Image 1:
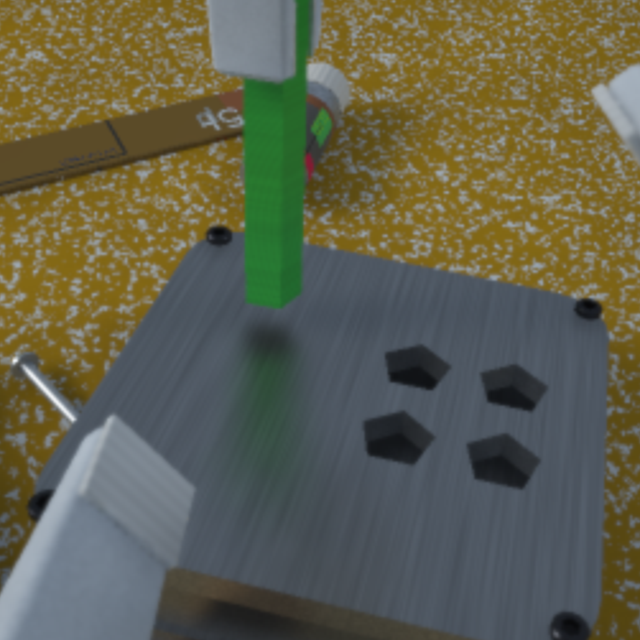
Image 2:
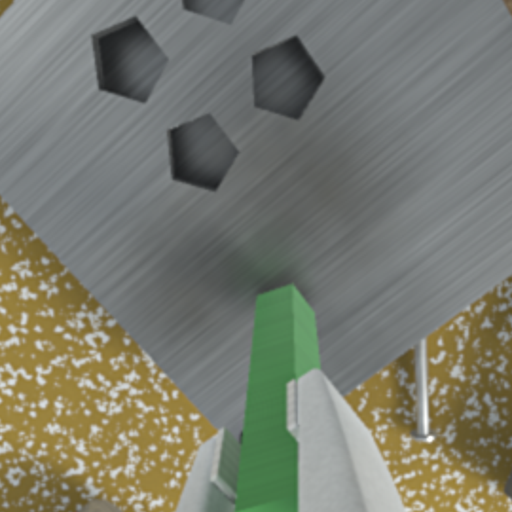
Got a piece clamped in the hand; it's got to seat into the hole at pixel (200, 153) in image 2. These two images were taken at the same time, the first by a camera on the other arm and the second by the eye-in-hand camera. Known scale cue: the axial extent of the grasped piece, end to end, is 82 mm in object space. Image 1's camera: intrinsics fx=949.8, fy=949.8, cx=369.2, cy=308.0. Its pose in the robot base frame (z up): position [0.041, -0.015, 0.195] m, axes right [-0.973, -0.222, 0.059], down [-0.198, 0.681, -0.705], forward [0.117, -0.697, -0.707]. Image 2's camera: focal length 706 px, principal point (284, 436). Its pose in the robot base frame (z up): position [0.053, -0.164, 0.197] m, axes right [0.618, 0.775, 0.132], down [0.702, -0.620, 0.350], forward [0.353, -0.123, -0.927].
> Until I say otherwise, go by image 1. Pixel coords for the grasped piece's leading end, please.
(271, 293)
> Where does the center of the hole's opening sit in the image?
(416, 366)
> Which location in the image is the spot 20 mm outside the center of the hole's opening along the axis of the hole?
(426, 297)
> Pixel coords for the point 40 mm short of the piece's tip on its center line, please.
(271, 132)
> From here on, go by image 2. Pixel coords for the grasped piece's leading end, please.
(283, 313)
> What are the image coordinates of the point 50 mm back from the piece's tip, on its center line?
(282, 418)
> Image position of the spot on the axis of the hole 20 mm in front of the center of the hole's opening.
(193, 160)
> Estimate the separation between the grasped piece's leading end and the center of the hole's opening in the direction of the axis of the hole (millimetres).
7 mm
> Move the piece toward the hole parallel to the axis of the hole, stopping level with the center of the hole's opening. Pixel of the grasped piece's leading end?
(282, 305)
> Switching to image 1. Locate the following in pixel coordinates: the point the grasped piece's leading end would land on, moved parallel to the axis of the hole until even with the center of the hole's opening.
(270, 317)
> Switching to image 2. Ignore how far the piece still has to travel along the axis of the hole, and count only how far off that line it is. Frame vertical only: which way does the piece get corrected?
Toward the top
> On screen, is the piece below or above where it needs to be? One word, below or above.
below
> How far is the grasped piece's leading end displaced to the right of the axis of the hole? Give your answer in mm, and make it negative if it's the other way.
17
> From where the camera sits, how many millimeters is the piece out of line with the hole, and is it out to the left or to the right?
17 mm, to the right
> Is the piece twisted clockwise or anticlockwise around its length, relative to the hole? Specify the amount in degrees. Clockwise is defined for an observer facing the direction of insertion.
clockwise, 1°
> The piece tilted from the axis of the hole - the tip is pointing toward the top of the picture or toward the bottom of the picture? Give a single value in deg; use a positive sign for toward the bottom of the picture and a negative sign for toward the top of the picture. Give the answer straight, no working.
-5
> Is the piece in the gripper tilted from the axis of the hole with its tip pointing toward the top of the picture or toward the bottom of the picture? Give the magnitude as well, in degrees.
up, 5°
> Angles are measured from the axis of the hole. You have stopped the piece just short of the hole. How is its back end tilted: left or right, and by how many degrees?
Left, 2°
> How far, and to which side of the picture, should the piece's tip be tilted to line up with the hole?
2° to the left
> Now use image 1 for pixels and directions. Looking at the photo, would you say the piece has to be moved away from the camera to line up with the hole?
No
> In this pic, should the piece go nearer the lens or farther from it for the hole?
Nearer
